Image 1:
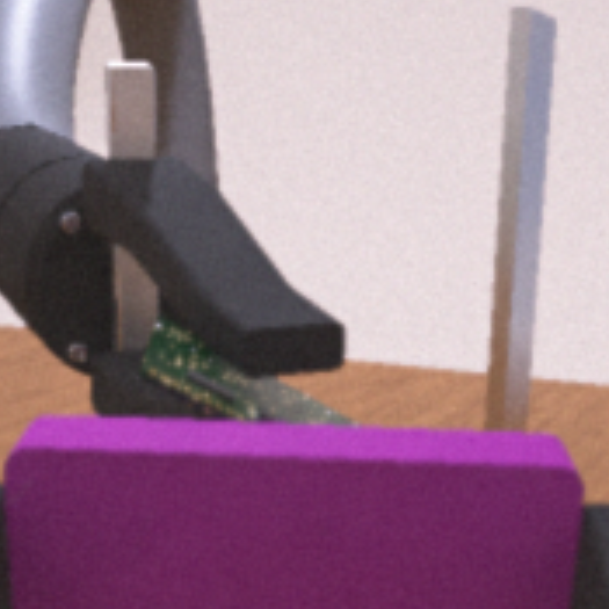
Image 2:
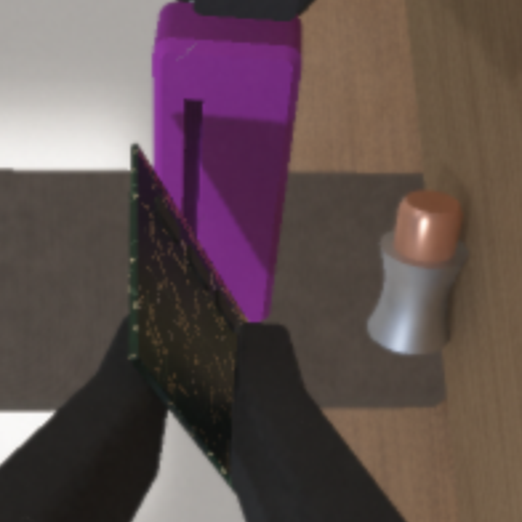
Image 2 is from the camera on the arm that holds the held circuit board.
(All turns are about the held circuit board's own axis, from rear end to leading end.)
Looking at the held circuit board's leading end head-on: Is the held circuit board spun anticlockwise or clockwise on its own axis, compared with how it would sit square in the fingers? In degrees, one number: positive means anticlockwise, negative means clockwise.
-28.0
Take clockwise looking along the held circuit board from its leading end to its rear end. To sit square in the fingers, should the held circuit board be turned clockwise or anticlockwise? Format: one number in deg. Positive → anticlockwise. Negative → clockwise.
28.0
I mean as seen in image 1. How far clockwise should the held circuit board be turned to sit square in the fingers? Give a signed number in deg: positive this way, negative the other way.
-28.0
